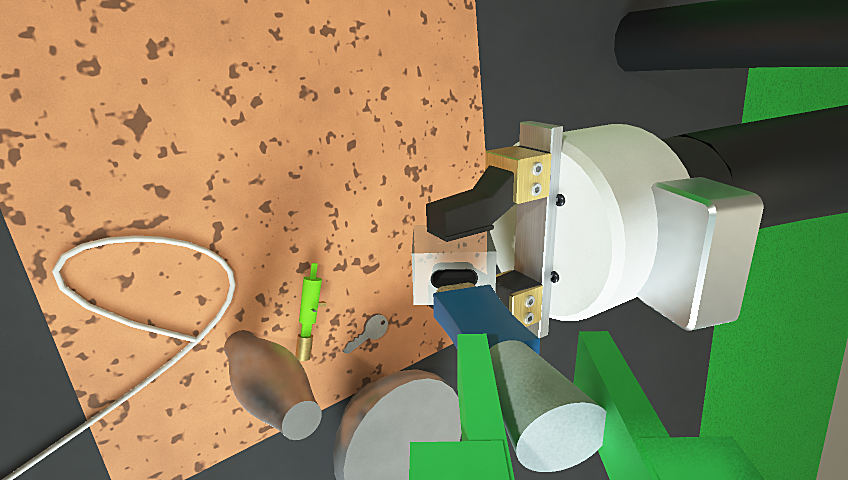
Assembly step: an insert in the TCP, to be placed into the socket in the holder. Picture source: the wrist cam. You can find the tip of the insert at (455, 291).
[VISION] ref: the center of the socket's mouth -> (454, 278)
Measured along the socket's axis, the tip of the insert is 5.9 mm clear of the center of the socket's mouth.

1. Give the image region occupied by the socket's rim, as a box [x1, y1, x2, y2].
[432, 270, 475, 287]
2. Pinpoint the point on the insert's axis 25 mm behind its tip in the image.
(482, 327)
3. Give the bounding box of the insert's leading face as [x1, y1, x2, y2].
[435, 282, 473, 300]
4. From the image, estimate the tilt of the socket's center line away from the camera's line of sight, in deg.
26
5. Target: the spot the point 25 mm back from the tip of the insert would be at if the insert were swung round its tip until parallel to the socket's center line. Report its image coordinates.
(459, 330)
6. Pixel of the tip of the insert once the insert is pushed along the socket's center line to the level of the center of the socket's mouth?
(454, 283)
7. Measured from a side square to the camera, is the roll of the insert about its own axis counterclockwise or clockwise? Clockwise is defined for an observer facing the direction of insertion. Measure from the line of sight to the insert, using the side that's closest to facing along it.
clockwise
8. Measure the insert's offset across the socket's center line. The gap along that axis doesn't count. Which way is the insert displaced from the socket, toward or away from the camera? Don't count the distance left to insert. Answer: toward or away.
away
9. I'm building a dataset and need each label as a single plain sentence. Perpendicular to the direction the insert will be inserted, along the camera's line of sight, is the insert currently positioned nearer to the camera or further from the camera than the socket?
It is positioned further from the camera.
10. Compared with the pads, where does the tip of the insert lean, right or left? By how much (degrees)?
16° left
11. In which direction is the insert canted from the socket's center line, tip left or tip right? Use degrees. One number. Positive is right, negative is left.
-16
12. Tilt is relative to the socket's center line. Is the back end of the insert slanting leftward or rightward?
It slants rightward.
